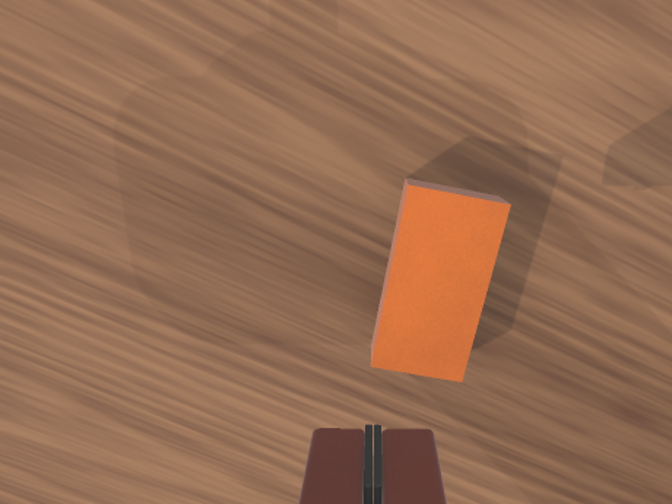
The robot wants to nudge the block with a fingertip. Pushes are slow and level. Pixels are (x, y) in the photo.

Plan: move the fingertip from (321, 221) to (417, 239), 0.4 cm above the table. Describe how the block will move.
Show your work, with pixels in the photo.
In the photo, it goes mostly right.
The center of mass is at (434, 282). Projected to the push's height, it's at (433, 278).
The push's line passes above the center of mass.
Pushing right, above the center of mass, turns it clockwise.
Answer: It slides, and turns clockwise by about 30° (seen from above).
